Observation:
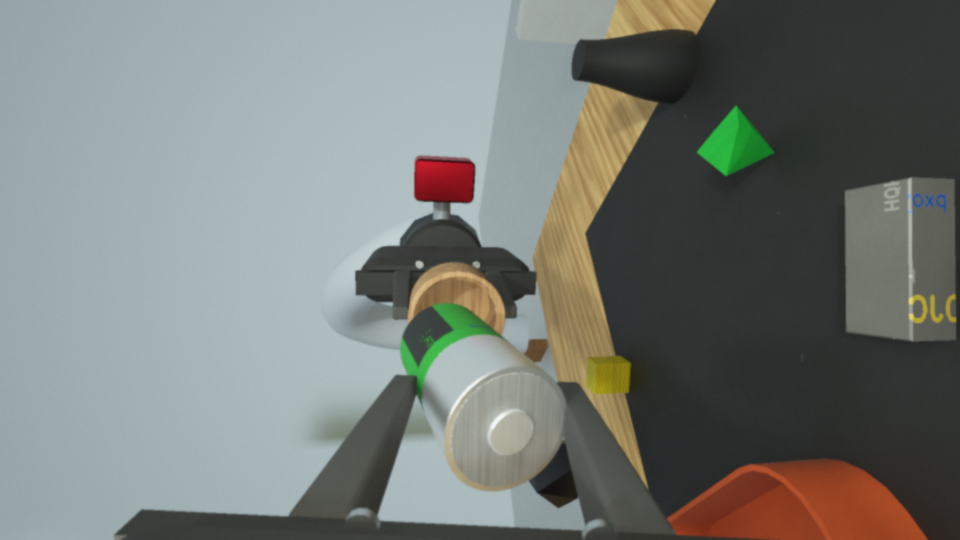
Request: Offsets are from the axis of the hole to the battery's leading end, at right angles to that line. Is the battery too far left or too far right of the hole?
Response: left
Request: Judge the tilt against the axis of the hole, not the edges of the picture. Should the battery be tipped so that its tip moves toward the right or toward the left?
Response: Its tip should move toward the right.
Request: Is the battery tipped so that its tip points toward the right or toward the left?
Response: Its tip points toward the left.
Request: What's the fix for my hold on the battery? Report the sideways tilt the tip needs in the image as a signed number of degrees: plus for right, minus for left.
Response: 12°
